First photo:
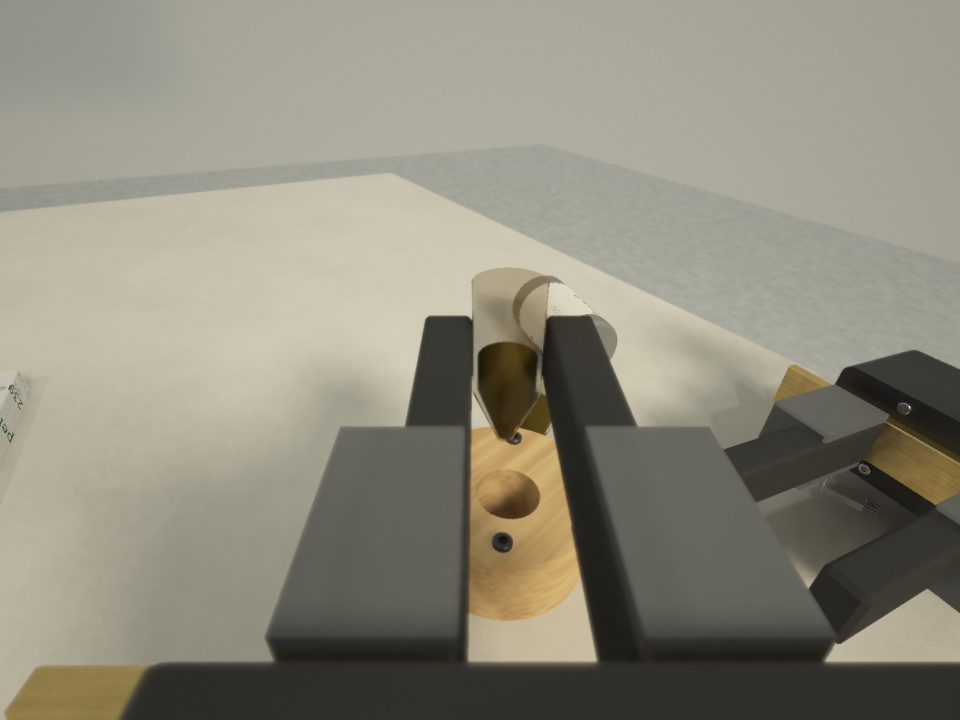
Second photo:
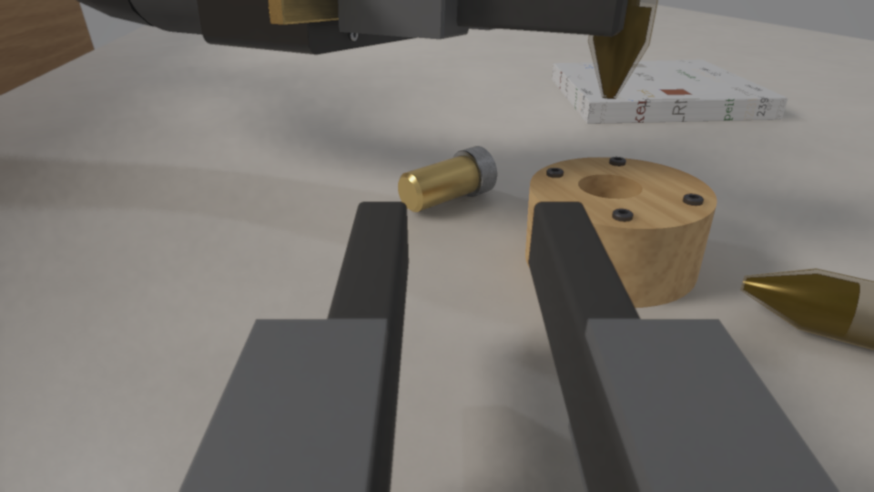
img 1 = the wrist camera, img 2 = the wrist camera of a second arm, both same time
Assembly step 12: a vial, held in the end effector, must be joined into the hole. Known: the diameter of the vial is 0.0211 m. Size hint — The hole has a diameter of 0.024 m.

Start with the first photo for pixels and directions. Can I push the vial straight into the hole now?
Not yet. Swing the vial's rear end 4 degrees right, pivoting on its tip. Move the vial 3.8 mm right and 5.9 mm away from the camera. Then push it straight in.
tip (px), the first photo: (504, 436)
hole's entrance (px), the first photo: (508, 493)
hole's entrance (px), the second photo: (609, 185)
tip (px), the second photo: (609, 97)
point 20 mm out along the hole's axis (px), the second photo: (617, 135)
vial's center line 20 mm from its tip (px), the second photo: (618, 39)
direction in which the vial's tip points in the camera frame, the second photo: [-0.03, 0.89, 0.45]
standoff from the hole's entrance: 32.2 mm
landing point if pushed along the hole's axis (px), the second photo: (598, 179)
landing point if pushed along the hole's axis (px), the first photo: (496, 503)
